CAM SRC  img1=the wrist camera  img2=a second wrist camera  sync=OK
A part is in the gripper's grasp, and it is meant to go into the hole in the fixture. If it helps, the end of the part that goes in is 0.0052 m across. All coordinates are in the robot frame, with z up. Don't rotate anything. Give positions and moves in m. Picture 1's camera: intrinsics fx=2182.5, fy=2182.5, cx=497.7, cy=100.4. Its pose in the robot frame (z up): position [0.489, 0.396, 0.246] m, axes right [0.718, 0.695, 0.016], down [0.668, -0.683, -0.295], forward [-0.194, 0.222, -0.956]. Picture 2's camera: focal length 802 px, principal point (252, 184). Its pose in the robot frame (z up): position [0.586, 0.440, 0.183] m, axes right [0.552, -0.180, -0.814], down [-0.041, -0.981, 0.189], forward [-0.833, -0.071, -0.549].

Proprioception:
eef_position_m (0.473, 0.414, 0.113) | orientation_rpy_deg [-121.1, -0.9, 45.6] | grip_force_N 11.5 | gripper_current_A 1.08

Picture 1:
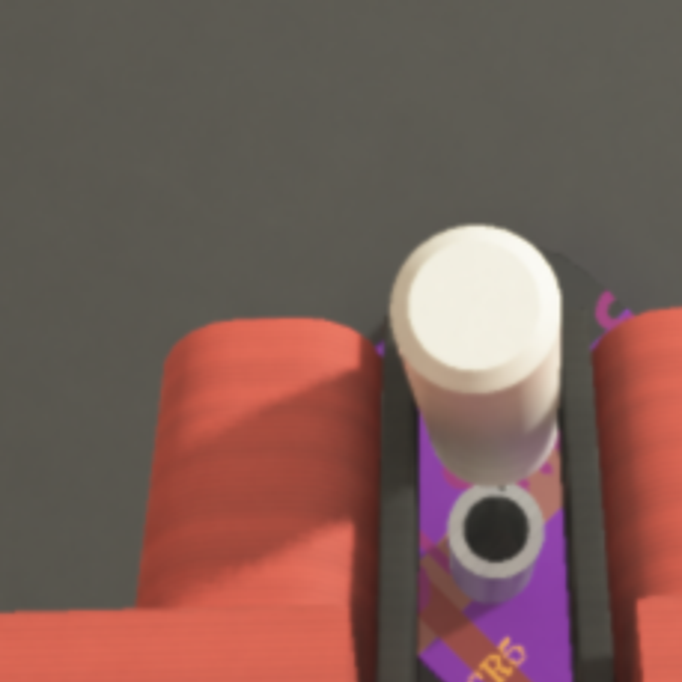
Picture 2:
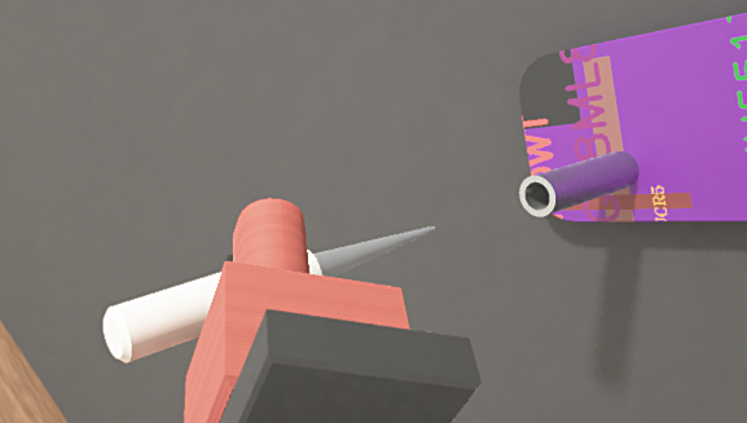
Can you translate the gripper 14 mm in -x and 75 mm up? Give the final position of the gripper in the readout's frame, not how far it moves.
(0.459, 0.414, 0.188)

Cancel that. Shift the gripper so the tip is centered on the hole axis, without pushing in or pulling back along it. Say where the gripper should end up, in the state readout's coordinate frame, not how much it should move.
(0.473, 0.414, 0.113)
